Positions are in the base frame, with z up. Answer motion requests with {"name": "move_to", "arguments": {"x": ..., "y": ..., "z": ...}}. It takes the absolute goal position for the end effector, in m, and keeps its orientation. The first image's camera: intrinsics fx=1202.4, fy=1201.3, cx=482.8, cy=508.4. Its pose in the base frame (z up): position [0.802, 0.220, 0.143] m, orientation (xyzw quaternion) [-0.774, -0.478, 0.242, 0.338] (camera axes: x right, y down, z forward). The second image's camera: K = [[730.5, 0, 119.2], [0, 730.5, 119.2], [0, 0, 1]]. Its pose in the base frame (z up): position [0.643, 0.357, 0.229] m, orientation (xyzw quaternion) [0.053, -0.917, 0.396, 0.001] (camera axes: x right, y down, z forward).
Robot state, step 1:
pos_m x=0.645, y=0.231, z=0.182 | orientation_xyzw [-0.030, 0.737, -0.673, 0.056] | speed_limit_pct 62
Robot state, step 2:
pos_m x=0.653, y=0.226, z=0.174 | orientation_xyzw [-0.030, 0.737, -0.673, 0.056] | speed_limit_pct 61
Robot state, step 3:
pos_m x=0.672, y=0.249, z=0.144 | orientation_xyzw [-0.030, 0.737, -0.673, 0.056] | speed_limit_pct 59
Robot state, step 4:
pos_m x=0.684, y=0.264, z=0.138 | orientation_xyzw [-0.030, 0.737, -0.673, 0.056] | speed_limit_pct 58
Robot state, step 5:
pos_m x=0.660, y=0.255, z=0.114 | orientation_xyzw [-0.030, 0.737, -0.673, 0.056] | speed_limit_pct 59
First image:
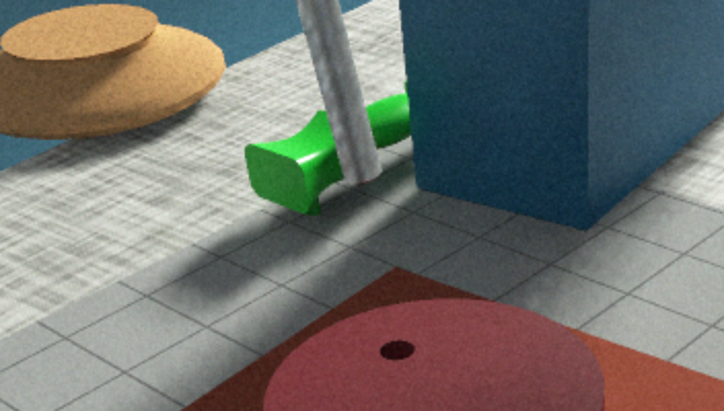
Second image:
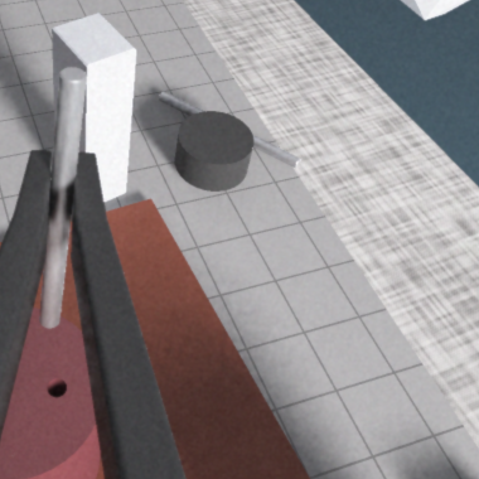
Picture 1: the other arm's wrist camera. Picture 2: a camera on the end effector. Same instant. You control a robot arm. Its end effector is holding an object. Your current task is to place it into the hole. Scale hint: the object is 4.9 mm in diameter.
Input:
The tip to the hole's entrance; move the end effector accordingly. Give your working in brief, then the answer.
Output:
Now at x=0.660, y=0.255, z=0.114
Move by x=-0.002, y=0.002, z=-0.029
x: 0.660 - 0.002 = 0.658
y: 0.255 + 0.002 = 0.257
z: 0.114 - 0.029 = 0.085
So: {"name": "move_to", "arguments": {"x": 0.658, "y": 0.257, "z": 0.085}}

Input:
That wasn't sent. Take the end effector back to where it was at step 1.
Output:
{"name": "move_to", "arguments": {"x": 0.645, "y": 0.231, "z": 0.182}}
